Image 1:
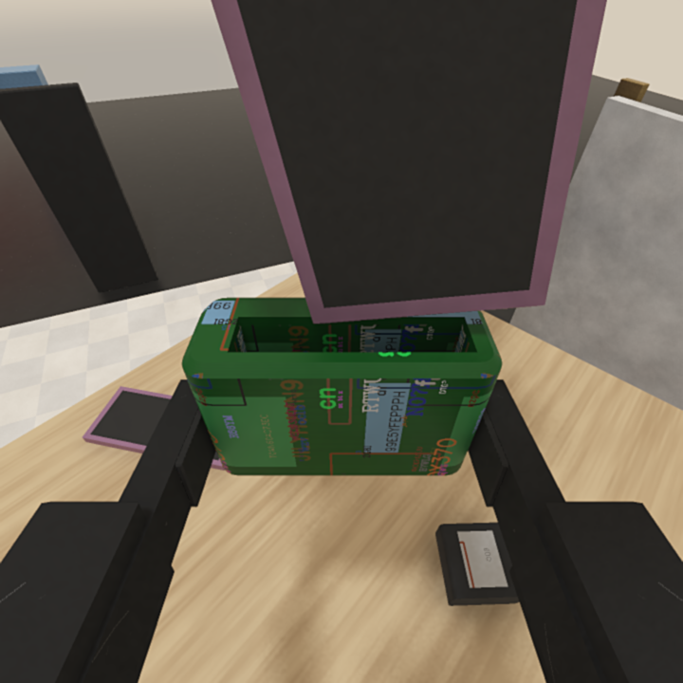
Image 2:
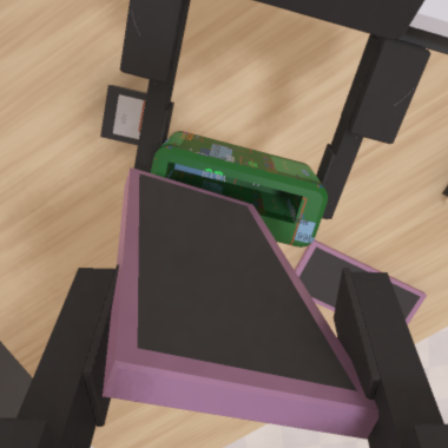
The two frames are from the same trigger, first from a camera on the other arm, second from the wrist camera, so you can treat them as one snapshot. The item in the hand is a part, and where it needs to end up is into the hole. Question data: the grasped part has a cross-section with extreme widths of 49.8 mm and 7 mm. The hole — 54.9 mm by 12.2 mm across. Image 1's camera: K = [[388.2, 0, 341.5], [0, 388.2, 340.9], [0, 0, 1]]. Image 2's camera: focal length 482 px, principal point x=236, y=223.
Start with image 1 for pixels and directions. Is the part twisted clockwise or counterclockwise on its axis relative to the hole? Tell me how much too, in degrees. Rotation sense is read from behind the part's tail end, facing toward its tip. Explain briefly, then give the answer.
Across its tip, its midline runs from x=319, y=316 to x=536, y=297
Matched to the hole, that would run from x=318, y=322 to x=532, y=290
So it's rolled about 6° clockwise
Answer: 6° clockwise
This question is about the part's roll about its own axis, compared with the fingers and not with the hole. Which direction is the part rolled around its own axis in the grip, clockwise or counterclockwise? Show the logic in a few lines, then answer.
Across its tip, its midline runs from x=319, y=316 to x=536, y=297
Square in the fingers, that would run from x=320, y=339 to x=520, y=276
So it's rolled about 20° clockwise
Answer: Clockwise
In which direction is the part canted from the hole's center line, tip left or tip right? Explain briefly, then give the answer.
Tip at x=421, y=307
50 mm back along its center line: x=403, y=32
If it were straight, that would be at x=472, y=24
The difference has a component of 67.8 px left
At about 7.22 px/mm, that's 67.8 / 7.22 = 9.4 mm
Its tail end leans asin(9.4 / 50) = 11° that way, so its tip points right
Answer: Right
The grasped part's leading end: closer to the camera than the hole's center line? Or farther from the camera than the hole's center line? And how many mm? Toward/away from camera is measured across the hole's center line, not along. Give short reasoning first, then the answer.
Image 1: tip at x=421, y=307, hole at x=351, y=333
Image 2: tip at x=190, y=194, hole at x=232, y=193
Let g be the gap along the axis, d the offset away from image 1's camera, and s the offset to the right in image 1
s ≈ 15.2 mm
In image 1 it looks 6.4 mm out along the axis: 0.74 g + 0.66 d - 0.08 s = 6.4
In image 2 it looks 1.1 mm out along the axis: 0.27 g + 0.9 d - 0.35 s = 1.1
Solving: g = 5.4 mm, d = 5.5 mm
Answer: 5.5 mm farther
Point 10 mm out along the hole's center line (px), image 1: x=352, y=298
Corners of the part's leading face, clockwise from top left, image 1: x=320, y=308, x=533, y=289, x=539, y=305, x=317, y=323
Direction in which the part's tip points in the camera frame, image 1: [0.19, 0.72, 0.67]
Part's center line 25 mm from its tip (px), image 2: x=197, y=217
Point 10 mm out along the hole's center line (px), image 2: x=232, y=200
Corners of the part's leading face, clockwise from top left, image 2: x=131, y=169, x=250, y=205, x=245, y=217, x=127, y=183
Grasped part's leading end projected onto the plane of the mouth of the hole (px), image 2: x=192, y=191
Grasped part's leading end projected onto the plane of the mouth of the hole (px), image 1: x=418, y=324
